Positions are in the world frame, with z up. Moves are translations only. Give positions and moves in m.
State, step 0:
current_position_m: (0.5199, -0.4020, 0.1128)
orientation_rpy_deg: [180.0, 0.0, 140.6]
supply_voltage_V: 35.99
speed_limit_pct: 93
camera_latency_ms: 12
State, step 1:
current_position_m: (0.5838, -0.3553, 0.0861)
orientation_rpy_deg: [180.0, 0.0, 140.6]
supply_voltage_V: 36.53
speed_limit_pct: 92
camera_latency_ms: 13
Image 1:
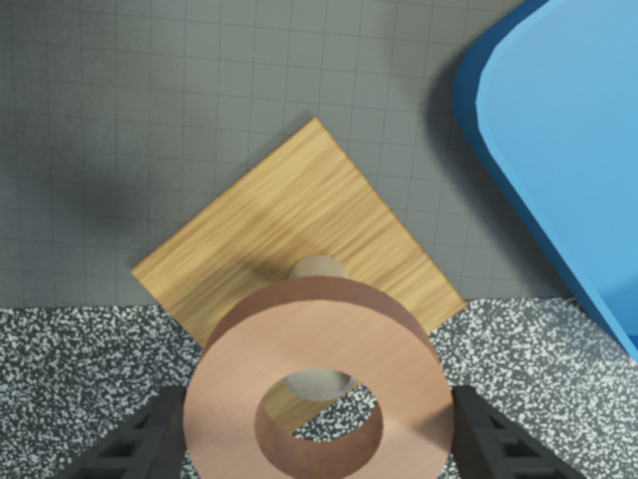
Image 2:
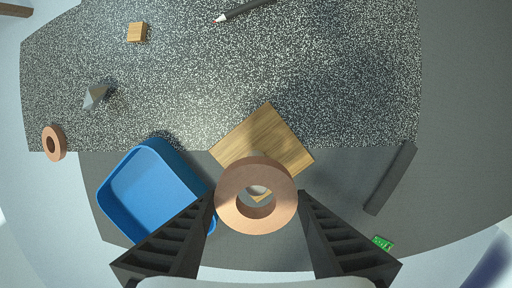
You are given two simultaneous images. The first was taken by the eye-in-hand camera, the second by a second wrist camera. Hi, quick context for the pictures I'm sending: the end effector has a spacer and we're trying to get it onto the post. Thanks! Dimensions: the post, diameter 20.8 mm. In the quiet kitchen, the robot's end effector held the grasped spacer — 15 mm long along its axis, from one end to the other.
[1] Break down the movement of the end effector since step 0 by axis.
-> (0.0639, 0.0467, -0.0267)
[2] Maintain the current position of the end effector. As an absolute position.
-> (0.5838, -0.3553, 0.0861)
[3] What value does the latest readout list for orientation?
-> [180.0, 0.0, 140.6]
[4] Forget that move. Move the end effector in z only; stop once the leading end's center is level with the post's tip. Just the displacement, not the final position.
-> (0.0000, 0.0000, -0.0101)
